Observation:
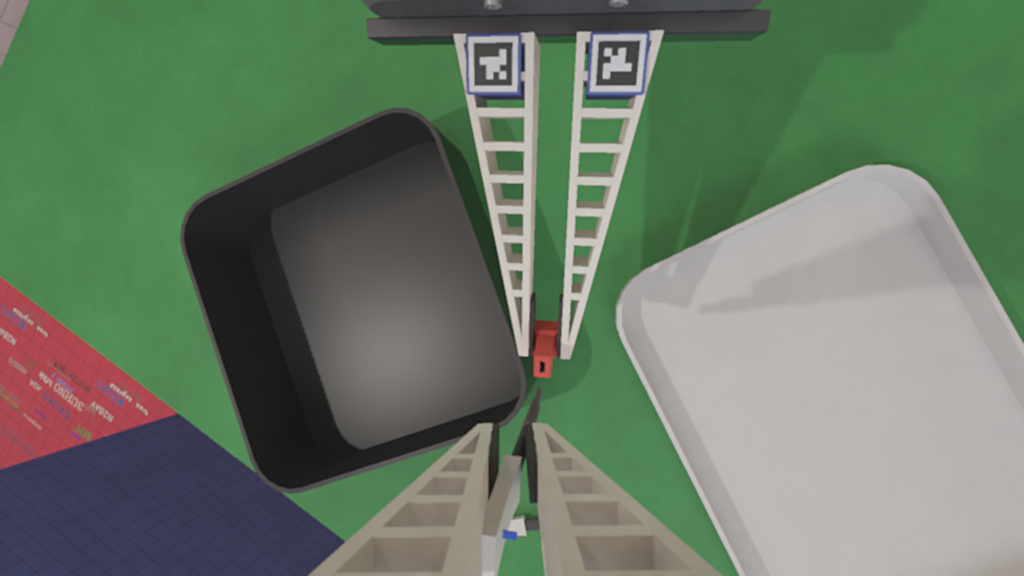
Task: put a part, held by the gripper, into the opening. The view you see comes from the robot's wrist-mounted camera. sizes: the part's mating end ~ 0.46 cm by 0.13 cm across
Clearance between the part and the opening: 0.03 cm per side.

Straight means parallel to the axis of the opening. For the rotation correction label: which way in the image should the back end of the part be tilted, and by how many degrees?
Right, 4°

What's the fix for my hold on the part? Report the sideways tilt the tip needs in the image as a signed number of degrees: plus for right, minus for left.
-4°

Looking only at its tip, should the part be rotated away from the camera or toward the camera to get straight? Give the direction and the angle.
Toward the camera, 20°

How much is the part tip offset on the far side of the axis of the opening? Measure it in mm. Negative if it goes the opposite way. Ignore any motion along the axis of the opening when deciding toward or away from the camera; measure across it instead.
+3.2

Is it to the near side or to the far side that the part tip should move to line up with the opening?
Near side

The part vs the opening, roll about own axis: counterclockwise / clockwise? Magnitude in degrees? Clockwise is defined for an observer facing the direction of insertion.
0°
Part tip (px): (539, 393)
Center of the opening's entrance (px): (542, 367)
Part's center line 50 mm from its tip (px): (516, 462)
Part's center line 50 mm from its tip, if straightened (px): (523, 523)
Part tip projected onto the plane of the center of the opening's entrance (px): (542, 374)
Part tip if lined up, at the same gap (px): (539, 386)
